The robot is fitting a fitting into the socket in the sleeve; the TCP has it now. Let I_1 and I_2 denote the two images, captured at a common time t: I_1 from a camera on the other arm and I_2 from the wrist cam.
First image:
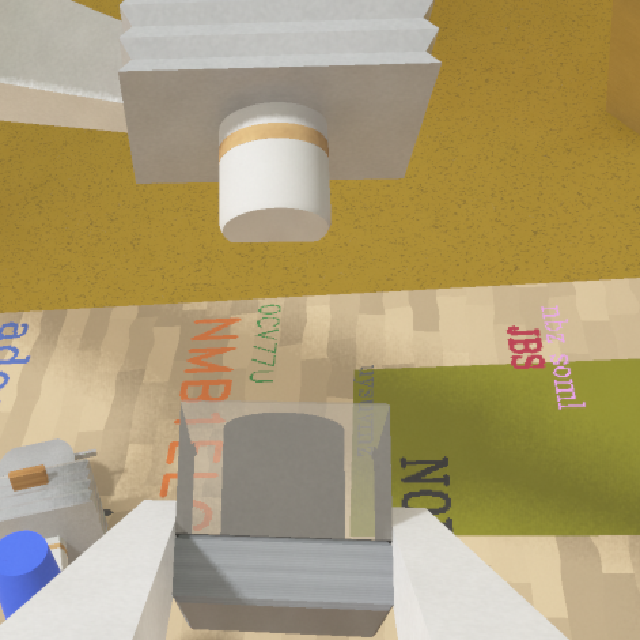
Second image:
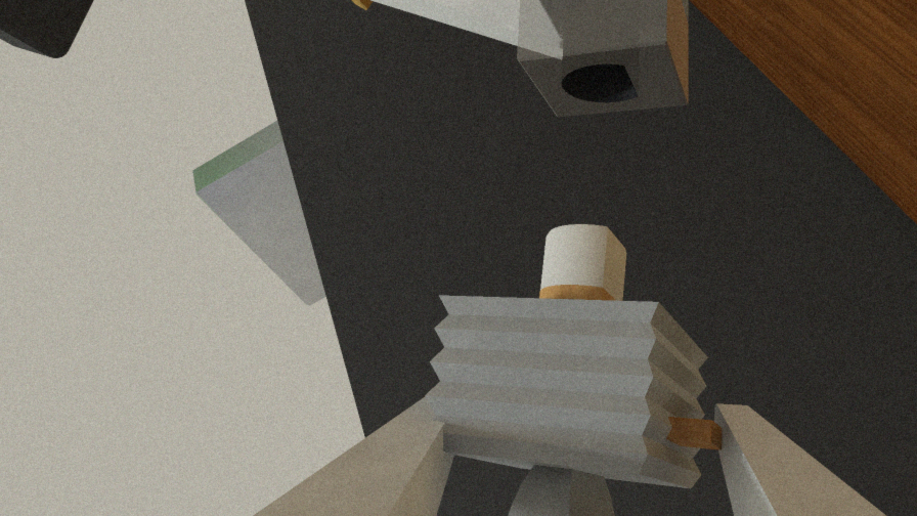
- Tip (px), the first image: [275, 230]
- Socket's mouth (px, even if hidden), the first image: [283, 430]
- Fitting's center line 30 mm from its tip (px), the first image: [270, 50]
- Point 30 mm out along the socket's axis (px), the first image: [285, 234]
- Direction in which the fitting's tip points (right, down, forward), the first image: [-0.02, 0.95, -0.31]
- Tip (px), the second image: [592, 237]
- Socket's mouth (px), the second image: [606, 84]
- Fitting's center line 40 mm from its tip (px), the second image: [570, 468]
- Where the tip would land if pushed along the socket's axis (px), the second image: [597, 81]
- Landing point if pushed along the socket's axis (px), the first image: [272, 427]
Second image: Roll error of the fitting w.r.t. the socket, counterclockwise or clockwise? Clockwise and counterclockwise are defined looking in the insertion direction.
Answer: Counterclockwise
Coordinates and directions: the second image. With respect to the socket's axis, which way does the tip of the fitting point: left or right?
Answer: Right
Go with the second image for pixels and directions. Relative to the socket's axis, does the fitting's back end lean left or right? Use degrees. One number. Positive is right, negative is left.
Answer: -3.3
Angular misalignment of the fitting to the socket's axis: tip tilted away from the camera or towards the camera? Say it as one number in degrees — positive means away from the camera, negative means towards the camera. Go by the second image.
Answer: 1.3
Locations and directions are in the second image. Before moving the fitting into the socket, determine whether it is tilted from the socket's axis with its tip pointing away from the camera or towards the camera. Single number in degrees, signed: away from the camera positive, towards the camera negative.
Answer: 1.3
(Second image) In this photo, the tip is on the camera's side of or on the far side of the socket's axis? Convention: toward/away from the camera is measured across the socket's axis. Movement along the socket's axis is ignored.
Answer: Camera's side
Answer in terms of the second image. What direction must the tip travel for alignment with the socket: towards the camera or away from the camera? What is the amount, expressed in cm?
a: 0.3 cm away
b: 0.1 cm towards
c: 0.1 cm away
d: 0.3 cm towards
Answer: c
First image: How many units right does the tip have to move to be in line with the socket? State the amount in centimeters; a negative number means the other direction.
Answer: 0.2
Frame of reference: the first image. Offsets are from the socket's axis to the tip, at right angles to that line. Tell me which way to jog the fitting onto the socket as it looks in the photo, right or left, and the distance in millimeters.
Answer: Right, 2 millimeters
